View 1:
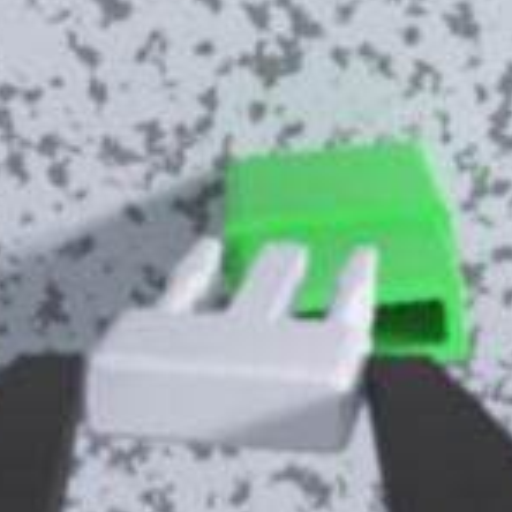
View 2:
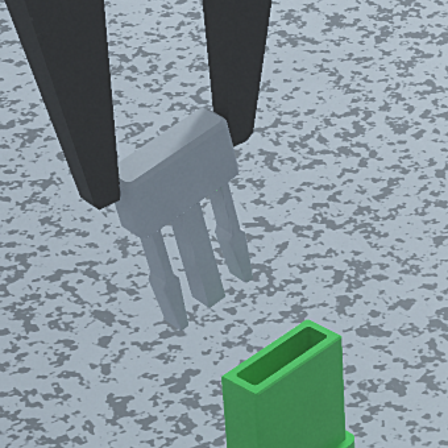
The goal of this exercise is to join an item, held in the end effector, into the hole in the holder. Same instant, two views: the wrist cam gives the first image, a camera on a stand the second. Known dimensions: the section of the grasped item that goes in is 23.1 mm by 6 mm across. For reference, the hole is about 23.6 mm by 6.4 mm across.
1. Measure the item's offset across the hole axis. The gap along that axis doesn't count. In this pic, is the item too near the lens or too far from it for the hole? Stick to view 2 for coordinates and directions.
Too far
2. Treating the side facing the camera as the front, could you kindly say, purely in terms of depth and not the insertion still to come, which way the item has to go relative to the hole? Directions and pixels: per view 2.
Toward the front
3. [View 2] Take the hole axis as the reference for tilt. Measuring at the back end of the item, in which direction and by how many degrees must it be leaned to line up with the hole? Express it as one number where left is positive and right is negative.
-8°
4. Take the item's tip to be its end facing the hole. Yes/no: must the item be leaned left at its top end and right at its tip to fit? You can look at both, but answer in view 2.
no
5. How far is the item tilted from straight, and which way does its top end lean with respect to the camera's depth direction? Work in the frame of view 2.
8 degrees, top end toward the camera
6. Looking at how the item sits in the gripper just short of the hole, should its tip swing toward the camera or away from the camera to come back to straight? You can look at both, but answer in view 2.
Its tip should swing 8° toward the camera.
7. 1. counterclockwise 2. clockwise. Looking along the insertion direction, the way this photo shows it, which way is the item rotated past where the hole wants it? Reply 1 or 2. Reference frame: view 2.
2
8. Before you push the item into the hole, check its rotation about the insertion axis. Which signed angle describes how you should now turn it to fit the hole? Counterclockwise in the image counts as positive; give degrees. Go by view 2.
+6°
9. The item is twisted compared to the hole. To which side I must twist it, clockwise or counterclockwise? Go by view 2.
Counterclockwise
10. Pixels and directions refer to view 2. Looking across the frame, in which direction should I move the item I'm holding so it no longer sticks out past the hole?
To the right.
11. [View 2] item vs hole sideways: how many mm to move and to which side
14.9 mm, right
